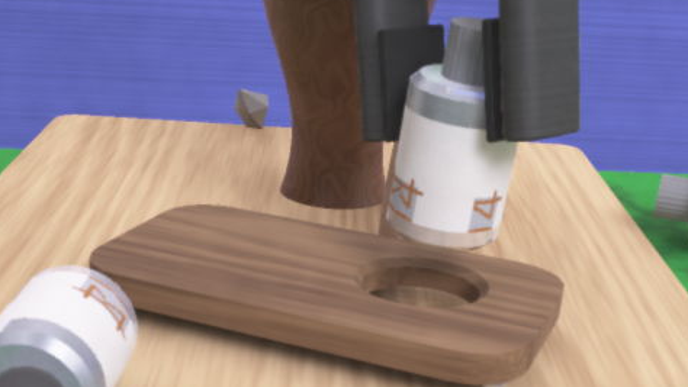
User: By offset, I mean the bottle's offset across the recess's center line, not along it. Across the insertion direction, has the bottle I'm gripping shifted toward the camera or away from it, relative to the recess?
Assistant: It has shifted away from the camera.
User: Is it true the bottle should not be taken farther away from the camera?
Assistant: Yes
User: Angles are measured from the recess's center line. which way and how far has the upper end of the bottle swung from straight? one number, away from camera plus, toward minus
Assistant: -3°
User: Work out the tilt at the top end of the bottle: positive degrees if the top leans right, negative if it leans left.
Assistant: +4°
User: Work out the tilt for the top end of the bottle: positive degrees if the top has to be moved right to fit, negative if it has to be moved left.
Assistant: -4°
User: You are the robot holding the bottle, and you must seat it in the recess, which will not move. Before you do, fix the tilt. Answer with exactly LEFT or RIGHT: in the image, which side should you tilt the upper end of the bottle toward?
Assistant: LEFT
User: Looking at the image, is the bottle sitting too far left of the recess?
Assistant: No
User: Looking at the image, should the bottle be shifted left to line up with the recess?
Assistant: Yes
